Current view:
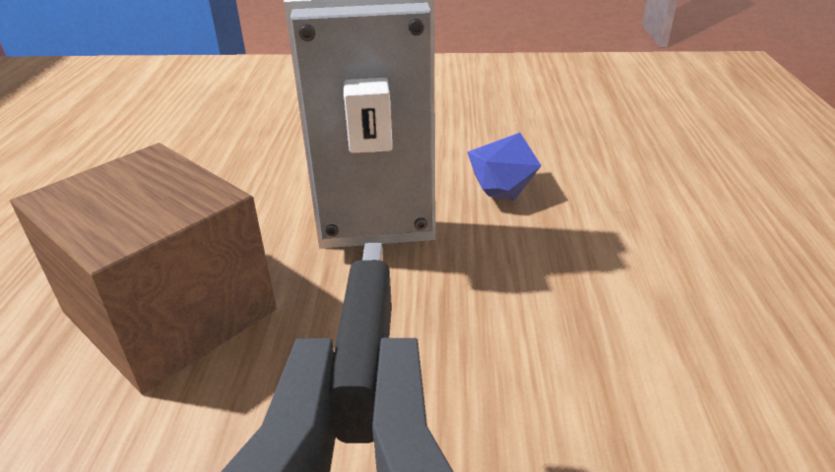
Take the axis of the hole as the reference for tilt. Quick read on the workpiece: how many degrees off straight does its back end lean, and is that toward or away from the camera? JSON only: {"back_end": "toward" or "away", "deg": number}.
{"back_end": "toward", "deg": 4}

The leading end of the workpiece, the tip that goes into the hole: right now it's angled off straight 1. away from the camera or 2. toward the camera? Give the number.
1

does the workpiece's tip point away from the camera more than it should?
yes

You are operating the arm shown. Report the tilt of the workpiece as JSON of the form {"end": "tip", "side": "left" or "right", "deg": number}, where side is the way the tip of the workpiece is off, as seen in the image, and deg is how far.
{"end": "tip", "side": "right", "deg": 6}

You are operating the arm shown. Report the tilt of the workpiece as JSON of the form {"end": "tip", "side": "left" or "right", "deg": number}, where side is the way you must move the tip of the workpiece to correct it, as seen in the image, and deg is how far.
{"end": "tip", "side": "left", "deg": 6}

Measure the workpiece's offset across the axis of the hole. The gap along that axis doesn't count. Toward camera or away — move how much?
0.7 mm toward the camera.

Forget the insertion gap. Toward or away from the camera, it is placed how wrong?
Too far away from the camera

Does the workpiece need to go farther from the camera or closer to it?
Closer to the camera, by 0.7 mm.

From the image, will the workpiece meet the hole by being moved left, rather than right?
No
